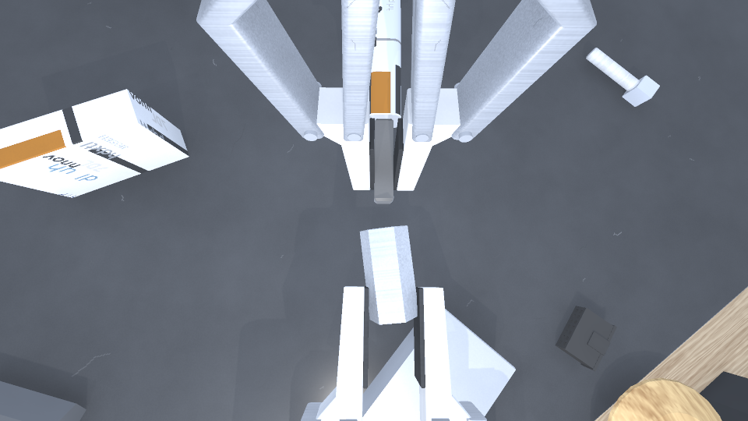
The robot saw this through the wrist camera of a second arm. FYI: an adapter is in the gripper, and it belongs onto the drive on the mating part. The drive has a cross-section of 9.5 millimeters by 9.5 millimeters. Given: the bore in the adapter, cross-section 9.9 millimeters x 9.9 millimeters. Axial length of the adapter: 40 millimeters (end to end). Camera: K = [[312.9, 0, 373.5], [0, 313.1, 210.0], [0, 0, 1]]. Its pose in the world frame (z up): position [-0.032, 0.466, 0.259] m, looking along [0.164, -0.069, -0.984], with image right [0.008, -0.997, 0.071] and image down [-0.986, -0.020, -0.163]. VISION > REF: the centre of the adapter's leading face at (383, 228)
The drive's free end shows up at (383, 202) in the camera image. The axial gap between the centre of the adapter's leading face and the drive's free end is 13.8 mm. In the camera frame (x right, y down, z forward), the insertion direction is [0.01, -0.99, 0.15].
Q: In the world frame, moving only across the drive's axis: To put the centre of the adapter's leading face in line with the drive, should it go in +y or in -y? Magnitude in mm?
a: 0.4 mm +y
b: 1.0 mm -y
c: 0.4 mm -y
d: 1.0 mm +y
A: b
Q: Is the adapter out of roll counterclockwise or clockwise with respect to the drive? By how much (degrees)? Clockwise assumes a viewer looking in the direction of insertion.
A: 9° counterclockwise
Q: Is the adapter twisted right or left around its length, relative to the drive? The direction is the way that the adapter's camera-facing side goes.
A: Left
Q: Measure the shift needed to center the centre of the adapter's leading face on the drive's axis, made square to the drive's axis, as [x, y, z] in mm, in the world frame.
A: [0.1, -1.0, -9.6]
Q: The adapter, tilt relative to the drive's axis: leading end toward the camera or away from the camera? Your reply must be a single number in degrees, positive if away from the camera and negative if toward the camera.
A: -4
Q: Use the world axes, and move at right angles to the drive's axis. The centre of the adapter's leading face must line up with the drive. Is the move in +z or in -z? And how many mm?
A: Hard to tell from this view: somewhere between 16.0 mm -z and 5.0 mm -z. A closer look or another angle would help.
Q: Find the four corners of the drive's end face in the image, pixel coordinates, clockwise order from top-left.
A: (375, 201), (391, 201), (391, 204), (375, 203)
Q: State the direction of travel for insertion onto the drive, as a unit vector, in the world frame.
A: [1.00, 0.00, 0.01]
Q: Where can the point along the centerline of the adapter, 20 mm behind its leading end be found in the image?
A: (388, 272)
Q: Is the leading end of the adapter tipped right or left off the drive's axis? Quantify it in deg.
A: 7° left
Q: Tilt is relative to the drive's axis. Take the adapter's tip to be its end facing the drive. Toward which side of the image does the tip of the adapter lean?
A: Left
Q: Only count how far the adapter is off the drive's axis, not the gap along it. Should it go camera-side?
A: No.
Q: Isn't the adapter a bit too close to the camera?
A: Yes
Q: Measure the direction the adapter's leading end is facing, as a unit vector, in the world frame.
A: [0.99, 0.13, 0.06]
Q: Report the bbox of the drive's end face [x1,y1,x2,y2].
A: [375, 201, 391, 204]
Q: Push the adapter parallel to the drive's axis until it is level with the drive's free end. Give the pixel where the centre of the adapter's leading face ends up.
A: (383, 198)
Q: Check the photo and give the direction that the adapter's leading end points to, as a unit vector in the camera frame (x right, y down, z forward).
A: [-0.12, -0.99, 0.09]
